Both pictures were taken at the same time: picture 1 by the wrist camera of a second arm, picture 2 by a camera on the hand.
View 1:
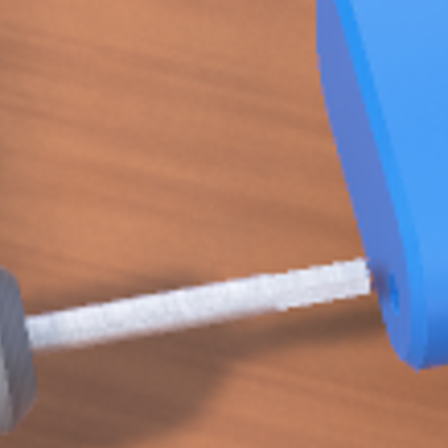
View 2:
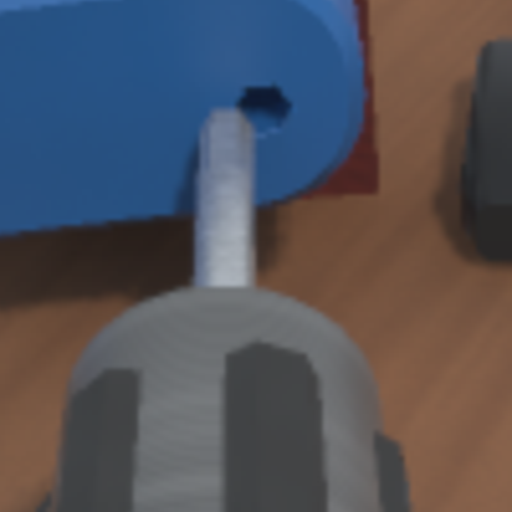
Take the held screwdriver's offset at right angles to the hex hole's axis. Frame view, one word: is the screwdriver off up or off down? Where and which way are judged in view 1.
up
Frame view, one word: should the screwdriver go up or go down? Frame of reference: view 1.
down
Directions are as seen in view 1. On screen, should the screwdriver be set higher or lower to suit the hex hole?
lower
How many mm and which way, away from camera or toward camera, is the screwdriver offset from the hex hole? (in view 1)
2 mm away from the camera.
